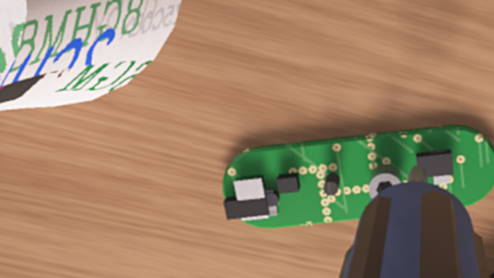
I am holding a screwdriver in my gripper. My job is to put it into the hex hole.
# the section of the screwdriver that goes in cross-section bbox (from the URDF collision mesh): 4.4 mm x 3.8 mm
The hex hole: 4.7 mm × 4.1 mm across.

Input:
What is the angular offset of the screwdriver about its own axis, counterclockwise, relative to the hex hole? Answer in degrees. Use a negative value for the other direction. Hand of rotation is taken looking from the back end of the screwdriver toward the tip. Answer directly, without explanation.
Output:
-6.4

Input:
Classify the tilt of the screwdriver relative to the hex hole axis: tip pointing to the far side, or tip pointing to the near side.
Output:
far side

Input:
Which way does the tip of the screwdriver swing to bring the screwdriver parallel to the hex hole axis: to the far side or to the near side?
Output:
near side

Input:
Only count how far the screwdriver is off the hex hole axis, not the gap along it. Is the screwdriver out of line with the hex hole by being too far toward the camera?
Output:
Yes

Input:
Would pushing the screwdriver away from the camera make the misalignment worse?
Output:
No

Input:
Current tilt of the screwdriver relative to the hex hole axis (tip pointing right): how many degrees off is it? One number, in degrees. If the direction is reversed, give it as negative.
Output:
2.3

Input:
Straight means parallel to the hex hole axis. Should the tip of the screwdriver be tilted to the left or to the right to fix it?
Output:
The tip should be tilted to the left.
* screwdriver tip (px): [418, 174]
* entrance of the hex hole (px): [385, 189]
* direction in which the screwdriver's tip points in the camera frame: [0.02, -0.25, 0.97]
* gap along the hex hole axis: 6.3 mm
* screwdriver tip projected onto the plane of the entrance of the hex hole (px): [417, 164]
